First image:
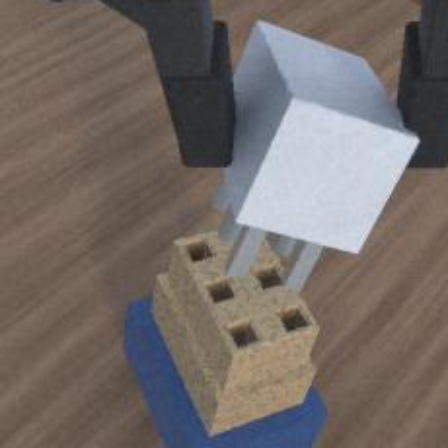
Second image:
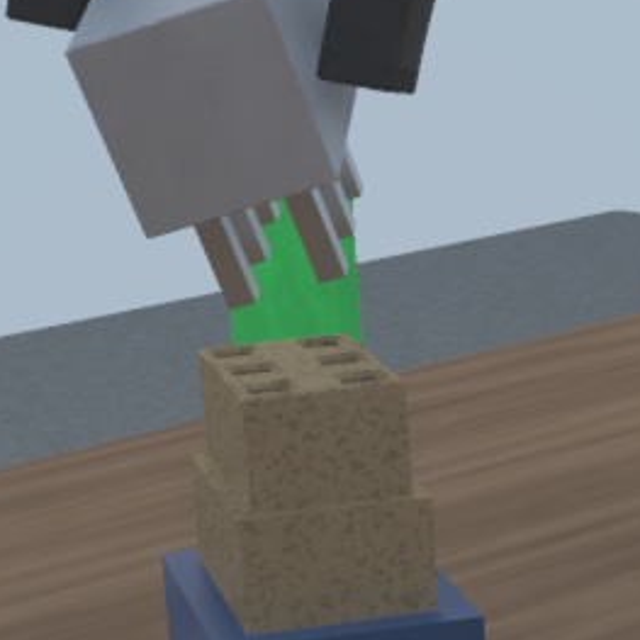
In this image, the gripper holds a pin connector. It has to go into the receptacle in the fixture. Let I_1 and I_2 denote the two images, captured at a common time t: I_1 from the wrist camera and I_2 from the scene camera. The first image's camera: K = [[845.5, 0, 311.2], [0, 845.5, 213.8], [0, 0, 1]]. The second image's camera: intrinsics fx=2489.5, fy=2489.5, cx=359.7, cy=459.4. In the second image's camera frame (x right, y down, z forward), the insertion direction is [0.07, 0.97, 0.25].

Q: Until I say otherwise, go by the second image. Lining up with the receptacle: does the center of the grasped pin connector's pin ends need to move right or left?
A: Left
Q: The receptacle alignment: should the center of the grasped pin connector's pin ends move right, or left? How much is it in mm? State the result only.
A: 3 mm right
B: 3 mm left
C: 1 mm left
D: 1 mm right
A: C
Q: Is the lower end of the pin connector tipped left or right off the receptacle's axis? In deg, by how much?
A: 17° right
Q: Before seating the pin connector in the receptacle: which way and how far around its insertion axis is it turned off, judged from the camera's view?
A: clockwise 21°
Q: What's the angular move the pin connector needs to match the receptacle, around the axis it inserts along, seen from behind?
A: 21 degrees counterclockwise
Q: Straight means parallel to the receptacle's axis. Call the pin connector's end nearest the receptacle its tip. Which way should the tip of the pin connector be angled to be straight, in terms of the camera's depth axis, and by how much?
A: Toward the camera, 14°
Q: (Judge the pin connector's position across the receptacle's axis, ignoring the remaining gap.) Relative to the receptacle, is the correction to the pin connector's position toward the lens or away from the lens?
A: Toward the lens
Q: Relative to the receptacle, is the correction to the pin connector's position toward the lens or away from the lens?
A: Toward the lens
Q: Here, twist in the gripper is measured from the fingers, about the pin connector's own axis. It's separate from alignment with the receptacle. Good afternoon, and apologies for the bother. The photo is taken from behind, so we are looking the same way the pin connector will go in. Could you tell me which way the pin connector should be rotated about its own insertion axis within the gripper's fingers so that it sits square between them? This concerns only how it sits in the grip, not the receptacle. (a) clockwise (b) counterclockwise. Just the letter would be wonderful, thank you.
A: a
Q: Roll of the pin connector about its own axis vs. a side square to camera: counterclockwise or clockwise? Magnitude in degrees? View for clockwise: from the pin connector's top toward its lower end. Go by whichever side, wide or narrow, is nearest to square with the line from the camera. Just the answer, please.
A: 15° clockwise
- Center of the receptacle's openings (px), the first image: [245, 282]
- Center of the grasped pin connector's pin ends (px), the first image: [253, 243]
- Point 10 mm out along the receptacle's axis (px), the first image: [253, 254]
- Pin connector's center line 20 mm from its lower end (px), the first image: [291, 163]
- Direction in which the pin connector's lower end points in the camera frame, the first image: [-0.41, 0.81, 0.43]
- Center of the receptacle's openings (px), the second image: [297, 363]
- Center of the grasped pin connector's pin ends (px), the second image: [298, 246]
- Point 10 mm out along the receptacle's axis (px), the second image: [291, 288]
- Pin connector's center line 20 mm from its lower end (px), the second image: [242, 109]
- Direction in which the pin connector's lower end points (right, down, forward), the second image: [0.34, 0.82, 0.45]
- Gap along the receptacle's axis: 15 mm
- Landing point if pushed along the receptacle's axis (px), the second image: [306, 360]
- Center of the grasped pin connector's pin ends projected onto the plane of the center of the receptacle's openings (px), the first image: [241, 287]
